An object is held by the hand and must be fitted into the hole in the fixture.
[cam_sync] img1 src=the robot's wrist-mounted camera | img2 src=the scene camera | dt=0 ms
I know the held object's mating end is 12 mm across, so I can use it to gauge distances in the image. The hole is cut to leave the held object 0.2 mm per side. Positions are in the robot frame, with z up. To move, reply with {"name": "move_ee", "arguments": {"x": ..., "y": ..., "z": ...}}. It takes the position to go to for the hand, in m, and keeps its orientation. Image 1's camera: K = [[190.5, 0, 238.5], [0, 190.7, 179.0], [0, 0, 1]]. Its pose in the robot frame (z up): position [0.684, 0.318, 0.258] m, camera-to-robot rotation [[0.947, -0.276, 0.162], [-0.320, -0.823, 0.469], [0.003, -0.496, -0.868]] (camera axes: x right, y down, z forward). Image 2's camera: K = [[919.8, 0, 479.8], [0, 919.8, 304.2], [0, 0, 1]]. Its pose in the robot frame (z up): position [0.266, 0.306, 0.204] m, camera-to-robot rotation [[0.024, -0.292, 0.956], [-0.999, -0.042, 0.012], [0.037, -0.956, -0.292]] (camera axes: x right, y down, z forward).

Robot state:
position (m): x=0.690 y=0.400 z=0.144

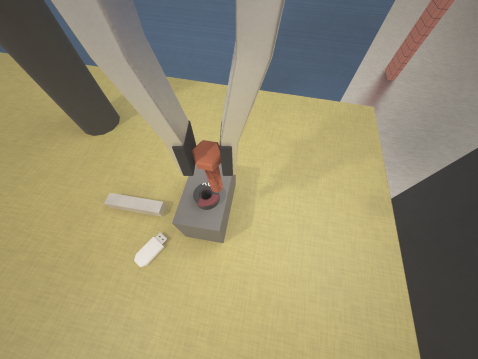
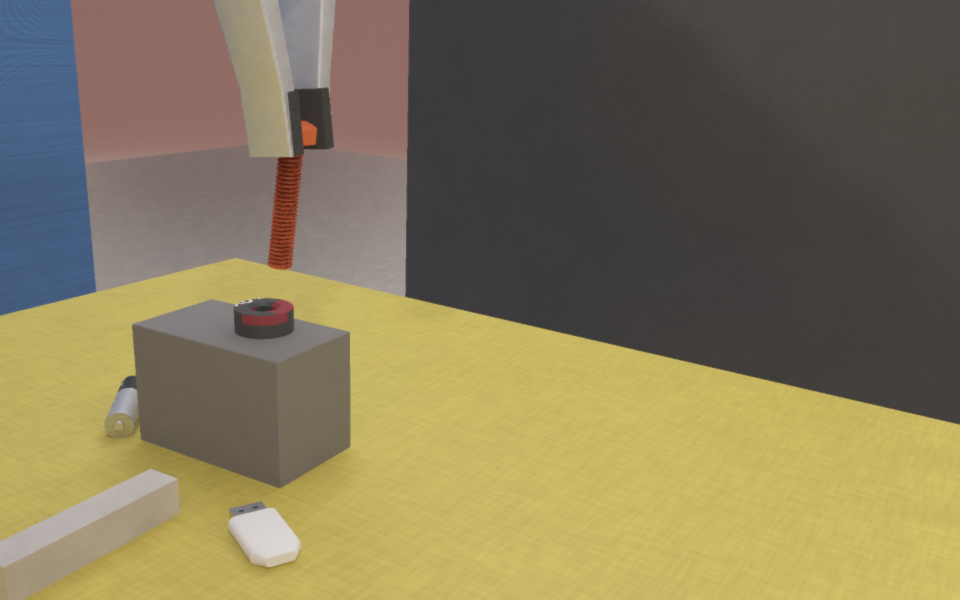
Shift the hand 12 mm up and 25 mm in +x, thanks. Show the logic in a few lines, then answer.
Now at x=0.690 y=0.400 z=0.144
Move by x=0.025 y=0.000 z=0.012
x: 0.690 + 0.025 = 0.715
y: 0.400 + 0.000 = 0.400
z: 0.144 + 0.012 = 0.156
Final answer: {"name": "move_ee", "arguments": {"x": 0.715, "y": 0.400, "z": 0.156}}
